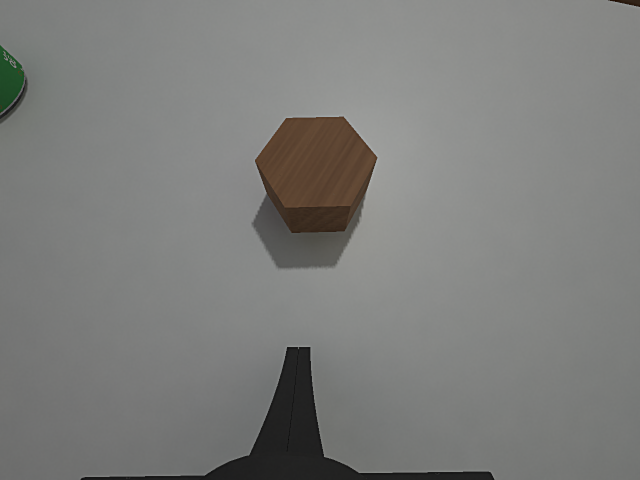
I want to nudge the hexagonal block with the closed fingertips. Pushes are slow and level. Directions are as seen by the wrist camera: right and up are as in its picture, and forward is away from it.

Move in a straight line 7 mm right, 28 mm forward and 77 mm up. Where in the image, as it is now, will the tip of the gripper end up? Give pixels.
(314, 210)

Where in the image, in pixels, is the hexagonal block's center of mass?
(316, 177)

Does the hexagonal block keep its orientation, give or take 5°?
Yes

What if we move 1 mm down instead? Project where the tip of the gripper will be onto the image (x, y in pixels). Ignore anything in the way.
(299, 357)

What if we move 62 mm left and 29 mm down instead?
(177, 413)
